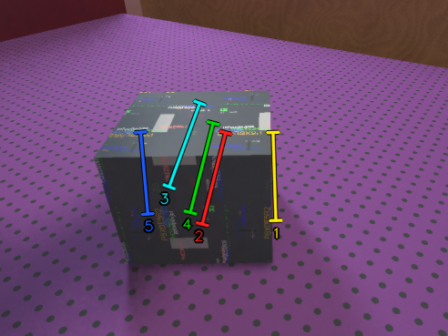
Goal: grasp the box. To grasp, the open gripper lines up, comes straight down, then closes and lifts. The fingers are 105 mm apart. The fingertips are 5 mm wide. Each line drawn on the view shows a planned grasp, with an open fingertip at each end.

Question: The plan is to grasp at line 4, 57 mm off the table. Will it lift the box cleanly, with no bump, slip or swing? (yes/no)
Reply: yes
